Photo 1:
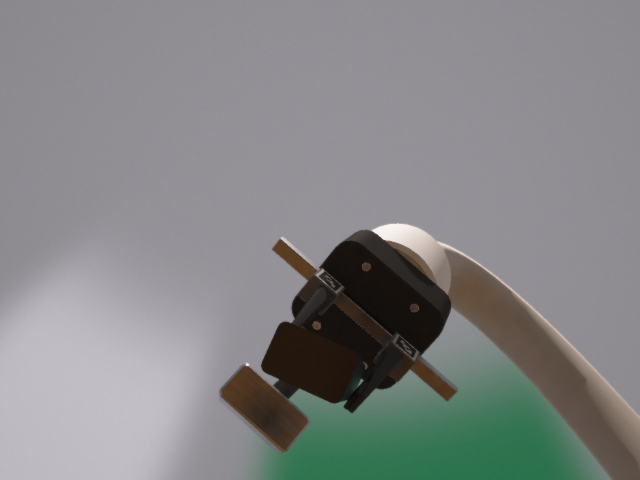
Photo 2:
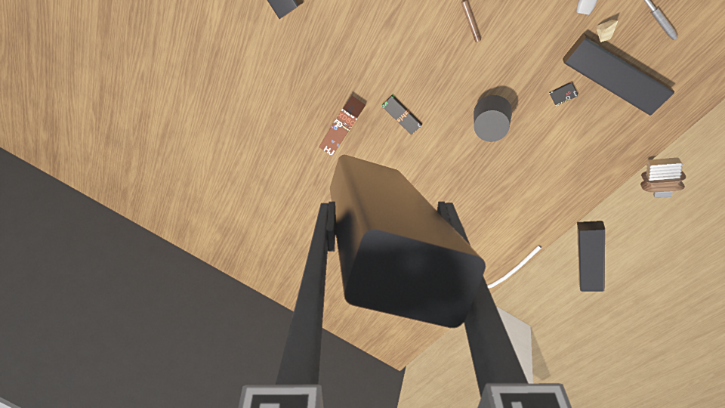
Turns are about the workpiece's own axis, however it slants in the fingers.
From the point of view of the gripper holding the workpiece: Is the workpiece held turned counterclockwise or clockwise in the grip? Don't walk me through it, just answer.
clockwise

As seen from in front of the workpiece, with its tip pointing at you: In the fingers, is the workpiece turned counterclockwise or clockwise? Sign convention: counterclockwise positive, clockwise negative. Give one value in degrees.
17
